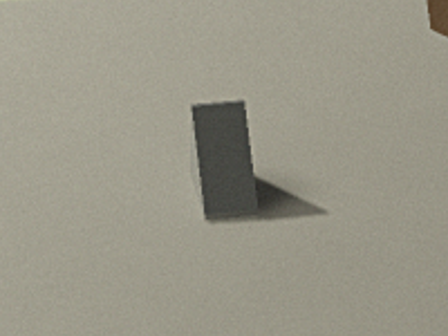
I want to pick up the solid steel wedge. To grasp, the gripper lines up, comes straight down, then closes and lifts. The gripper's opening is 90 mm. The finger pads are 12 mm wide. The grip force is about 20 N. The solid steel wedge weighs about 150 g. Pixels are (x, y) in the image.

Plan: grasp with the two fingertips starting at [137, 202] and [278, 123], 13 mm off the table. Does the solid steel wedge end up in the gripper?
Yes.
